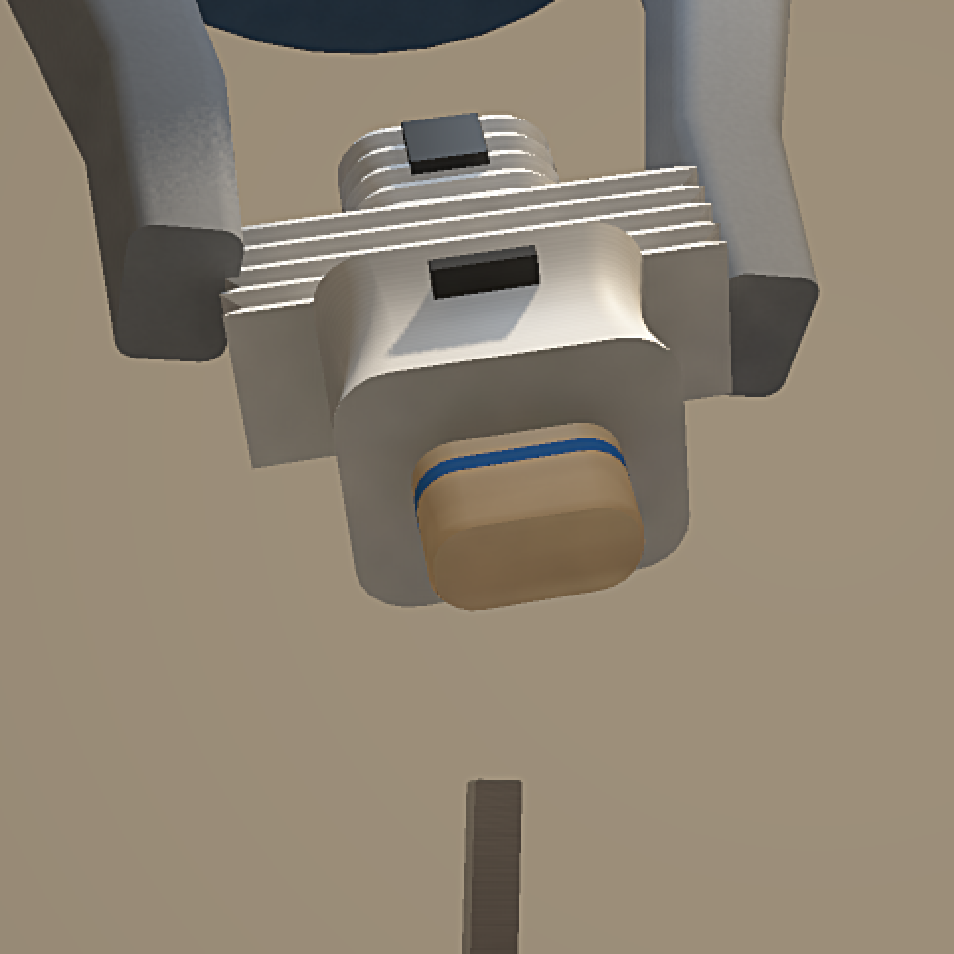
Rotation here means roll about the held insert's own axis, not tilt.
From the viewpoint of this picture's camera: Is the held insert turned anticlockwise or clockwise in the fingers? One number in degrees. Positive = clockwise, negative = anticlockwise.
-16

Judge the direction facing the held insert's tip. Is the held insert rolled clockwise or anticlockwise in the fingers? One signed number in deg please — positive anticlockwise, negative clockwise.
16
